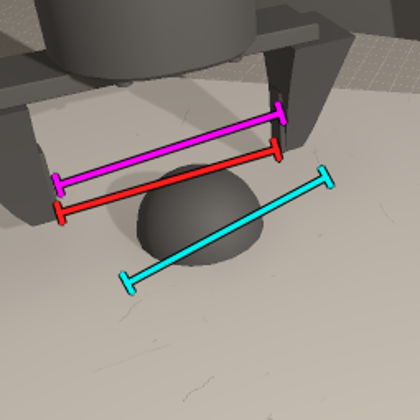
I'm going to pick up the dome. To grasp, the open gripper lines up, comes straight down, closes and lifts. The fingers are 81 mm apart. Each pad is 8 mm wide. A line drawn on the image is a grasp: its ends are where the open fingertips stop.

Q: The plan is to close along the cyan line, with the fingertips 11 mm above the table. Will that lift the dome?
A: No.
